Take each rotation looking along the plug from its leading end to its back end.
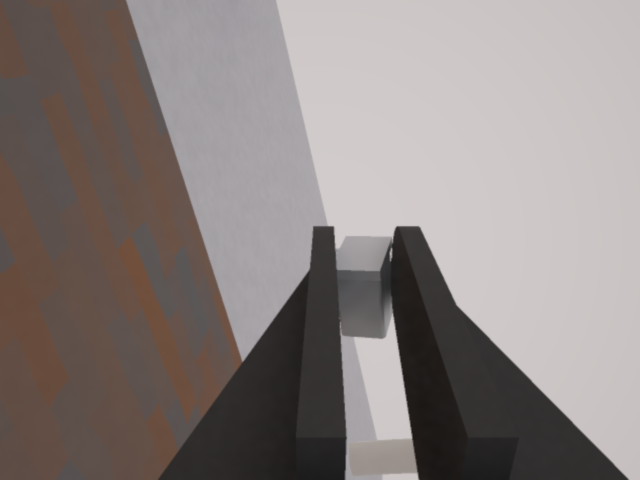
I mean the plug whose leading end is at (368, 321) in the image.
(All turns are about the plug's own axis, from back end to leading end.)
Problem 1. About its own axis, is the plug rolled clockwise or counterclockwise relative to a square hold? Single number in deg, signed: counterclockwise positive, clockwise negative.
15.8
